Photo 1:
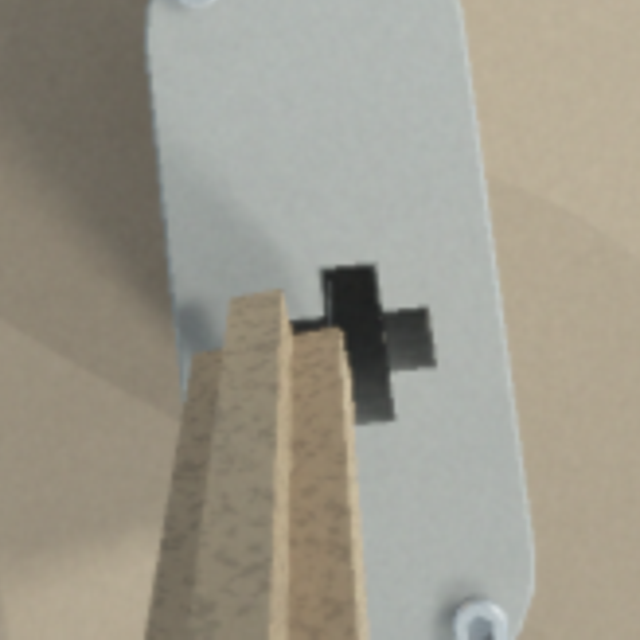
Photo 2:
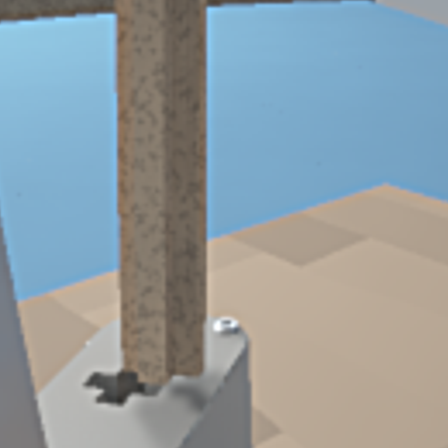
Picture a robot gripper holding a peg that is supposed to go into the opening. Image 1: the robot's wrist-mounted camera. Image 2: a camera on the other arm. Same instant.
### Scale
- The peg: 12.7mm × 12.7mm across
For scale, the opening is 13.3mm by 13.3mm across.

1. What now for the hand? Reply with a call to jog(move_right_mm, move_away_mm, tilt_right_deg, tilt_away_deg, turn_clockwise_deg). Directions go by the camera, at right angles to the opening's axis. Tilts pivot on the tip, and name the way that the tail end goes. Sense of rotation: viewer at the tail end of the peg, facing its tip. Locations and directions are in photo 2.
jog(-6.7, 3.0, -3, -6, 5)
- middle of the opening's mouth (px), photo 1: [356, 344]
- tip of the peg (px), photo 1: [271, 367]
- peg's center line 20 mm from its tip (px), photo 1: [265, 484]
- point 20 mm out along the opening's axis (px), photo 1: [364, 421]
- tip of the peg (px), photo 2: [164, 368]
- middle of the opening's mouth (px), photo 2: [124, 384]
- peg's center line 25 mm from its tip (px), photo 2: [162, 217]
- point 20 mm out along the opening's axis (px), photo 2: [113, 272]
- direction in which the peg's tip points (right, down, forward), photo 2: [-0.01, 0.96, 0.29]
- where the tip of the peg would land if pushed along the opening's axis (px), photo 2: [165, 389]
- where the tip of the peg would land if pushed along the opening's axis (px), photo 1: [272, 353]
